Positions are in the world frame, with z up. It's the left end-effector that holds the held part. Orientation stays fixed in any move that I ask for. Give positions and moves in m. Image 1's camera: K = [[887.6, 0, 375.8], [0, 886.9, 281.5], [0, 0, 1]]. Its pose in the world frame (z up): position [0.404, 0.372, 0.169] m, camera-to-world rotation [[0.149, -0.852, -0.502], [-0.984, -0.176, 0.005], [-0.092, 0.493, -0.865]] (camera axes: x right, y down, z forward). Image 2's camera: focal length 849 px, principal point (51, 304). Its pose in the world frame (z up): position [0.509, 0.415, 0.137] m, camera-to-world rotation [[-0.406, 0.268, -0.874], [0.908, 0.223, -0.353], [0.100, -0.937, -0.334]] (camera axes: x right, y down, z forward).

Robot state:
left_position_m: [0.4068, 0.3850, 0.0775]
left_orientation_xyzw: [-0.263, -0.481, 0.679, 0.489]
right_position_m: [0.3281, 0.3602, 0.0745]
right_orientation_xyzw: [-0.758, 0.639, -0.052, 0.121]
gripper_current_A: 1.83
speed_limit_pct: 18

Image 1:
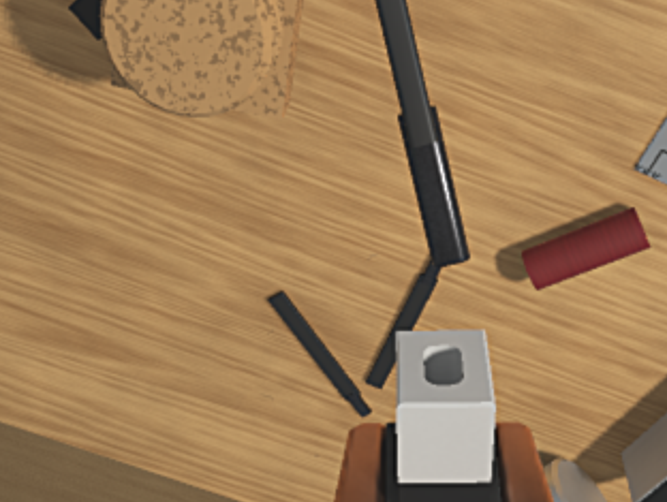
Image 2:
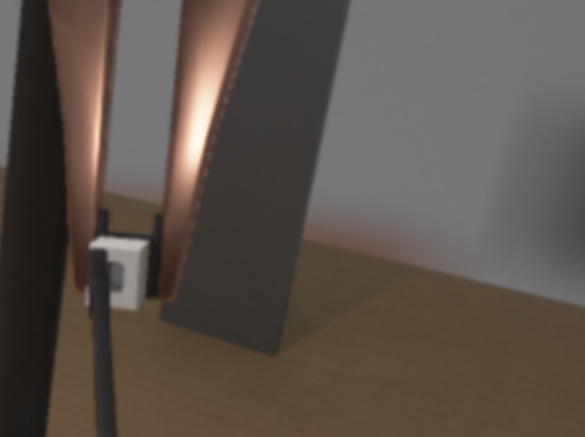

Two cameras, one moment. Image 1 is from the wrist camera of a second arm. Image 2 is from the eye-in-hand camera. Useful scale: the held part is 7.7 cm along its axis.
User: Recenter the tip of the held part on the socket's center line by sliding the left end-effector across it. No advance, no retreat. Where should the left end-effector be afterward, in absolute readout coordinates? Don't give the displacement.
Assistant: [0.4074, 0.3858, 0.0713]
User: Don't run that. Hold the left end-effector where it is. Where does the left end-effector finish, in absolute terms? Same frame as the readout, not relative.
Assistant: [0.4068, 0.3850, 0.0775]
